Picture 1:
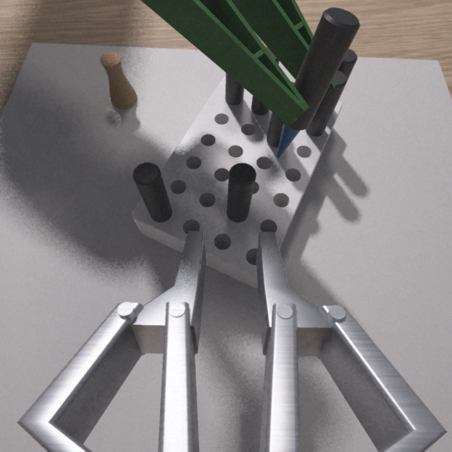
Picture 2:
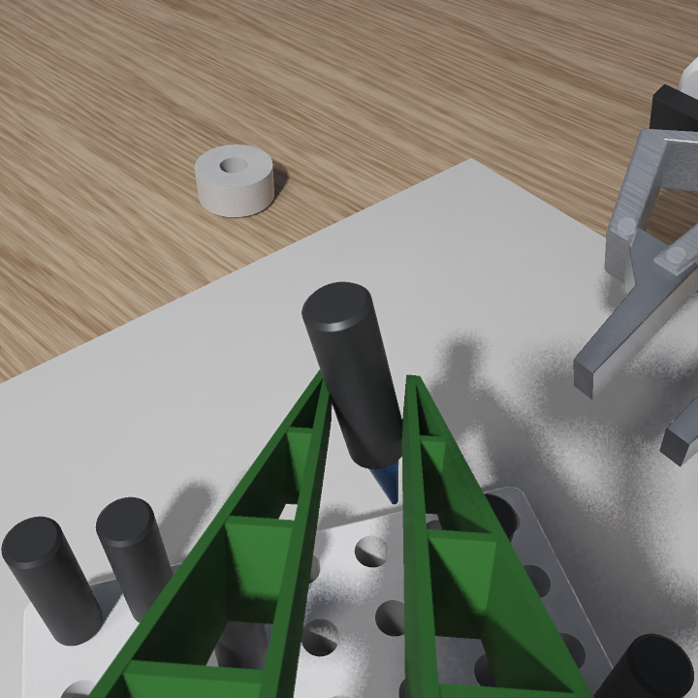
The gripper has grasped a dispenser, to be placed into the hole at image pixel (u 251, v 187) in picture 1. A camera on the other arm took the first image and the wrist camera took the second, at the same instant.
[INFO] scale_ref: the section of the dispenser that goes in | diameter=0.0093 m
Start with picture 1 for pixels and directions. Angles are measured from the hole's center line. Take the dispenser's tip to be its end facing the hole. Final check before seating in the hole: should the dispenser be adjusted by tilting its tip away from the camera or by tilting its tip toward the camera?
It should be adjusted by tilting its tip 11° away from the camera.

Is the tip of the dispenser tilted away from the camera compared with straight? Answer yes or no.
no

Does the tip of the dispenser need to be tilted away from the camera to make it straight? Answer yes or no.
yes

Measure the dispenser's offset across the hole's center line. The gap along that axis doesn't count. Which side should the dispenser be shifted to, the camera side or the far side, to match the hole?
The far side, 3 mm.

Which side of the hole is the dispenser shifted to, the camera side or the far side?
The camera side, 3 mm.

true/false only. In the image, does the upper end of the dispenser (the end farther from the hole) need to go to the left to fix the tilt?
true

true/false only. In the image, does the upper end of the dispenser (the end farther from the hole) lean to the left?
false

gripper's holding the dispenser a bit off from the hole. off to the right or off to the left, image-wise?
to the right
